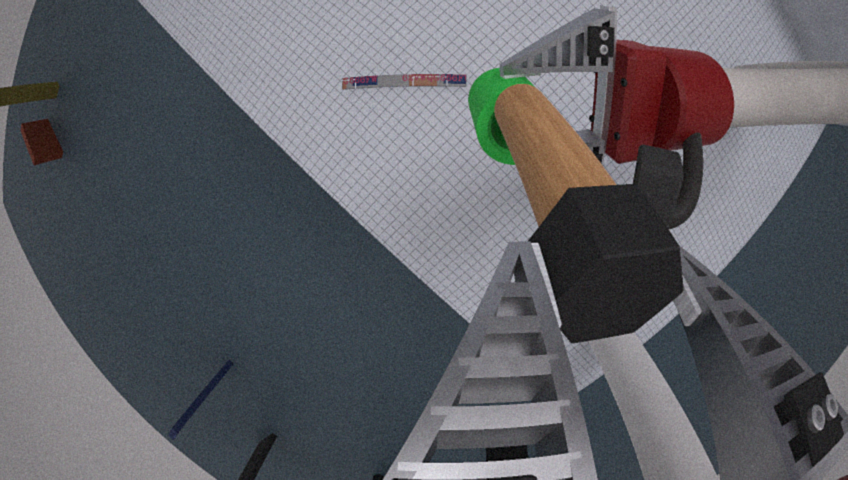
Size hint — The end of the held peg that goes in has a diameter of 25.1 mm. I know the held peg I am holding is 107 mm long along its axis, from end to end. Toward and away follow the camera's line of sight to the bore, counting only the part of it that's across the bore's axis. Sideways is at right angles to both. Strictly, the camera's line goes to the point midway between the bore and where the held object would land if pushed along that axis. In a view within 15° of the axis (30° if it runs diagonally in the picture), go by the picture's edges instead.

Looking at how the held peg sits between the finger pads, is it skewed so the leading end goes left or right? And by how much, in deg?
0 degrees
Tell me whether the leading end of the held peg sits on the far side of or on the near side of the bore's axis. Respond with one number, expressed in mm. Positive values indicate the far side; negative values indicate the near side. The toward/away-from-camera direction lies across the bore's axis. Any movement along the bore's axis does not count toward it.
-9
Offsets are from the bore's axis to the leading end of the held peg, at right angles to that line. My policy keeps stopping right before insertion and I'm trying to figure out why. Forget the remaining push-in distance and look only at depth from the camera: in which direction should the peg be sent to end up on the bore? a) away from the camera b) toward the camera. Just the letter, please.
a
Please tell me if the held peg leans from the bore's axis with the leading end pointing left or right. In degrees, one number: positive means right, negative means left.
0
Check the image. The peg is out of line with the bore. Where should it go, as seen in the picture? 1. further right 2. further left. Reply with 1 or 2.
2
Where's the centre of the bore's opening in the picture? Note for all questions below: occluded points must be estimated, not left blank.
[517, 128]
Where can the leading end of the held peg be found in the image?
[521, 109]
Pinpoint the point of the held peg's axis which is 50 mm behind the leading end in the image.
[553, 162]
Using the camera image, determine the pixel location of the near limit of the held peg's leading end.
[508, 87]
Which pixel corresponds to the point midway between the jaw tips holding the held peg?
[601, 251]
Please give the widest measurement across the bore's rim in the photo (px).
53 px
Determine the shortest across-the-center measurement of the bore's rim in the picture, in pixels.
48 px
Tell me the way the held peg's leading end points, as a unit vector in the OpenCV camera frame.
[0.03, -0.68, 0.73]
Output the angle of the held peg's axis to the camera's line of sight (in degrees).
24 degrees
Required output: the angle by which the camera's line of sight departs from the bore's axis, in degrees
27 degrees
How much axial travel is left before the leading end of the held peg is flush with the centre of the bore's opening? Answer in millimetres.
2 mm
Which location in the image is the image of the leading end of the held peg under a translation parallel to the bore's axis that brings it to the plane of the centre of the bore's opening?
[520, 107]
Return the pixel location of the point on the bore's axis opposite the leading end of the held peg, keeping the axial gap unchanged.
[519, 131]
